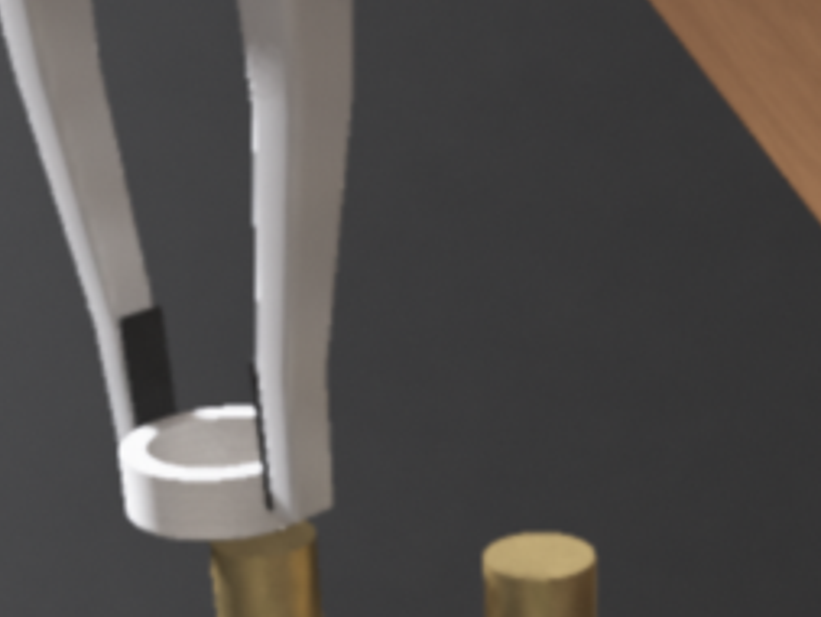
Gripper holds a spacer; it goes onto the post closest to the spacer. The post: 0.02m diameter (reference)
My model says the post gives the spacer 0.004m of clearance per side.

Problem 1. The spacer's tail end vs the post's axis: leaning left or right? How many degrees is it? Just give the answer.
0°
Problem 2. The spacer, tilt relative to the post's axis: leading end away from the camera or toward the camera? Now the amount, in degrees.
0°
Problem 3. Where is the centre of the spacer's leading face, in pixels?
(227, 501)
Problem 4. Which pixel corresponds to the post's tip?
(262, 535)
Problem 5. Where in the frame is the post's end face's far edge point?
(260, 515)
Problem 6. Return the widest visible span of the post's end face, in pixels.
107 px
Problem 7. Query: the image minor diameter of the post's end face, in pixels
42 px
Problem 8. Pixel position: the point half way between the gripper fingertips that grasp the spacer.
(221, 476)
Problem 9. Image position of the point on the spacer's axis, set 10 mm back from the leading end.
(222, 450)
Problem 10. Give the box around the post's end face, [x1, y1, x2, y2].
[209, 514, 315, 557]
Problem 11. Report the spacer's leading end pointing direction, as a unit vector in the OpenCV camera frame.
[0.04, 0.90, 0.44]
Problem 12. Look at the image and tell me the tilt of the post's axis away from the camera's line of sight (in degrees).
67°
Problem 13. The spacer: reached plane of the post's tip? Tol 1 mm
No
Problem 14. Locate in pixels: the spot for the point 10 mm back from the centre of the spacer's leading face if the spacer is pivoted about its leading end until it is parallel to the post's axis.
(222, 450)
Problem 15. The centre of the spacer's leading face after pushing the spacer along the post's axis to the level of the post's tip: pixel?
(231, 538)
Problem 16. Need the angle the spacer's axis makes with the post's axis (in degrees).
0°
